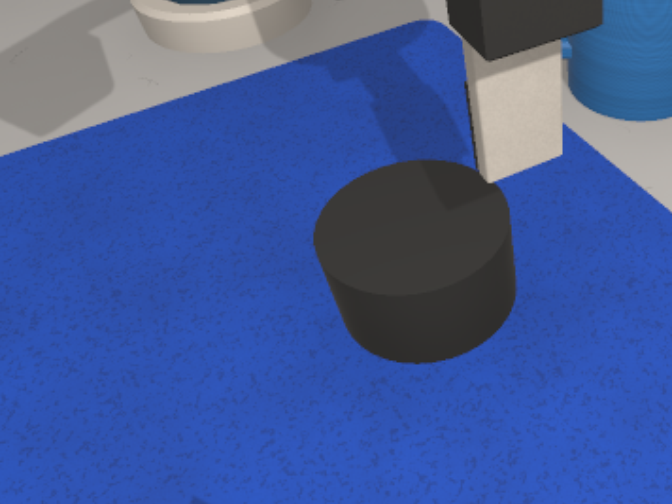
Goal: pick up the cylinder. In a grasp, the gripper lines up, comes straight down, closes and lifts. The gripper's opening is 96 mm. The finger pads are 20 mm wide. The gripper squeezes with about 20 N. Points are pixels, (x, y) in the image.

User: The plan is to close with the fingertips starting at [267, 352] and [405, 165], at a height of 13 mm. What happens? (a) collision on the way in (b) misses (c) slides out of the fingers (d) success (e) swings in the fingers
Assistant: c
